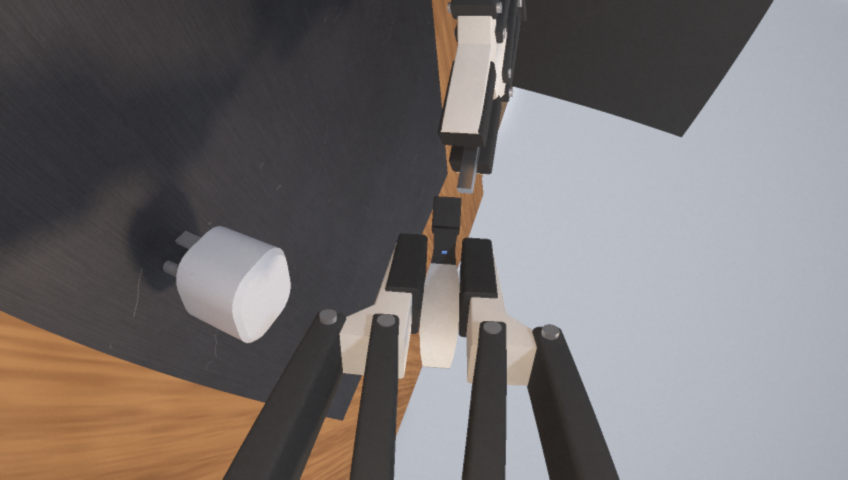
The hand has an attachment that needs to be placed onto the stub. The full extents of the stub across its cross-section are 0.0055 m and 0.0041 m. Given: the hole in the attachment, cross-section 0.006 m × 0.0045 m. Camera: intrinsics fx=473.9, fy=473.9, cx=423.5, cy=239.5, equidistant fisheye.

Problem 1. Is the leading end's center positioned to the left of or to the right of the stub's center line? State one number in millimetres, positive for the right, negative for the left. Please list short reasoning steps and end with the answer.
Leading end at (447, 201), stub at (464, 190)
Gap along the axis ≈ 5.3 mm
Pushed straight on, it lands at (450, 188)
Its miss has a component of 14.9 px to the left
Scale that way ≈ 2.7 px/mm
Offset = 14.9 / 2.7 = 5.5 mm
Answer: -5.5
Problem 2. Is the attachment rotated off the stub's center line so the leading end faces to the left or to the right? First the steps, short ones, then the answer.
Leading end at (447, 201)
50 mm back along its center line: (438, 338)
If it were straight, that would be at (421, 336)
The difference has a component of 17.3 px to the right
At about 2.97 px/mm, that's 17.3 / 2.97 = 5.8 mm
Its tail end leans asin(5.8 / 50) = 7° that way, so its leading end points to the left
Answer: left
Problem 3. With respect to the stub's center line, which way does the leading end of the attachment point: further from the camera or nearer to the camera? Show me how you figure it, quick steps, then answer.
If it were straight, the attachment would be seen about 68° from end-on
It's seen about 66° from end-on
Its tail end leans 68 - 66 = 2° nearer to the camera, so its leading end points further from the camera
Answer: further
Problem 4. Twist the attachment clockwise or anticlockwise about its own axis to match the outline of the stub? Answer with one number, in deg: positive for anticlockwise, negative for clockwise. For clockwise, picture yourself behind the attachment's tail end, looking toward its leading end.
12
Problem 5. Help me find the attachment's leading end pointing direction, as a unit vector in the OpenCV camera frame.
[0.08, -0.94, 0.33]
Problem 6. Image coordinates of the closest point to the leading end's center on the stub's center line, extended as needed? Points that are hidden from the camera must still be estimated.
(462, 203)
